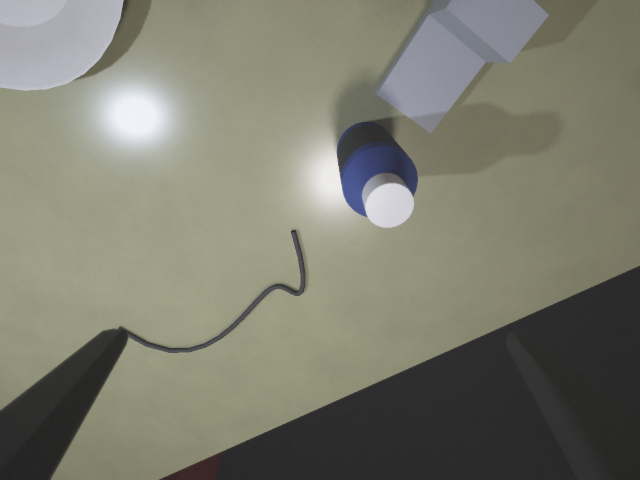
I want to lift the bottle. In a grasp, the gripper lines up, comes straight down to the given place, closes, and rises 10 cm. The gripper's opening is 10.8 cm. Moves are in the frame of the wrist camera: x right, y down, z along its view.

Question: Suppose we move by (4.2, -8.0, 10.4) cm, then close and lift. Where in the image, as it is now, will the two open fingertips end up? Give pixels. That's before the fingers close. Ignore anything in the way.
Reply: (299, 150) and (480, 152)

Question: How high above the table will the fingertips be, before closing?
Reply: 10.5 cm

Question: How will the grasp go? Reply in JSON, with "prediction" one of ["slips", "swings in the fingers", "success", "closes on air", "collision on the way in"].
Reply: {"prediction": "closes on air"}
